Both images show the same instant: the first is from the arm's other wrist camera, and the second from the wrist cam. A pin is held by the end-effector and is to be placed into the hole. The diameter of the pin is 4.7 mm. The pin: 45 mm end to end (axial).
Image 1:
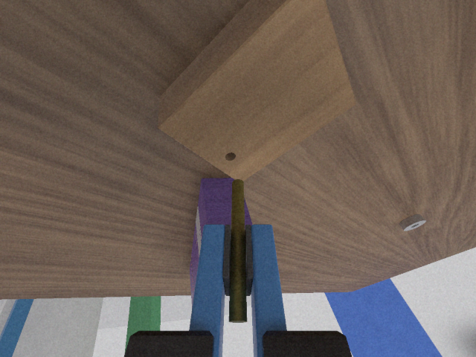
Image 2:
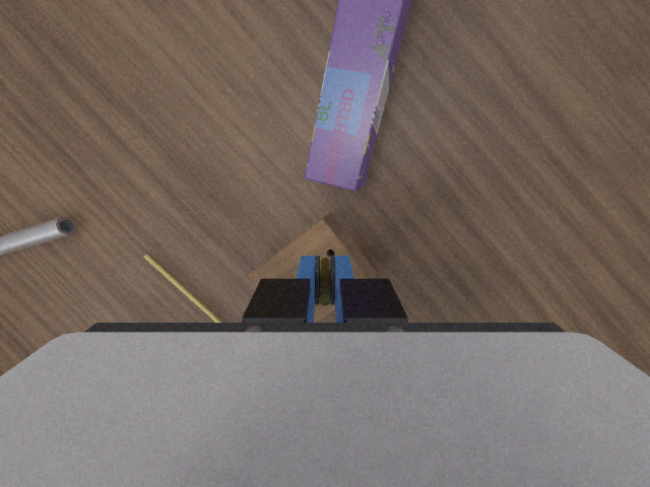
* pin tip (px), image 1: (237, 182)
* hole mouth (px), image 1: (230, 156)
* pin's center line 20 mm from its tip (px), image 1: (237, 229)
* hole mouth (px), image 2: (330, 253)
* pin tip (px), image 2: (325, 261)
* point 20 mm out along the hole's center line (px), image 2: (322, 264)
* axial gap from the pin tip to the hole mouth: 15.6 mm
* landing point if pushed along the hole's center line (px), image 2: (330, 253)
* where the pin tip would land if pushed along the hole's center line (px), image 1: (230, 156)
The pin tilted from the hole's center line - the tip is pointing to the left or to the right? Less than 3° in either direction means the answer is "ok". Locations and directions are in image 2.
left
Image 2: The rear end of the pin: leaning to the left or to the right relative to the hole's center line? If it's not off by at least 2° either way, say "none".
right
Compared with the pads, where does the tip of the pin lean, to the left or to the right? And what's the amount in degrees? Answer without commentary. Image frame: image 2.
0°
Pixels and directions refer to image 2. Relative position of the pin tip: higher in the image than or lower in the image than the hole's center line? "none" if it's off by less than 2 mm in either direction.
none
